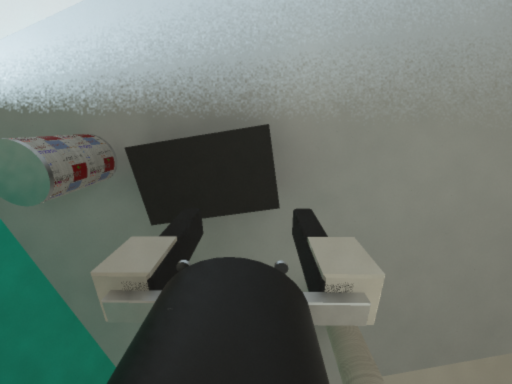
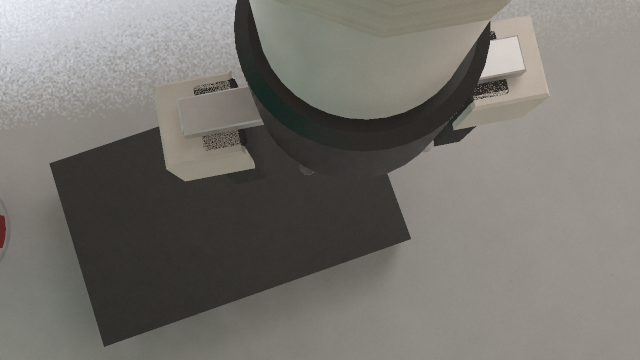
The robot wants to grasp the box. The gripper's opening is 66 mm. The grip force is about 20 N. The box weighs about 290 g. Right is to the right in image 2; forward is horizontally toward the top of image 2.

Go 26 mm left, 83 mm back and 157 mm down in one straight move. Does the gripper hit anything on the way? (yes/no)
yes
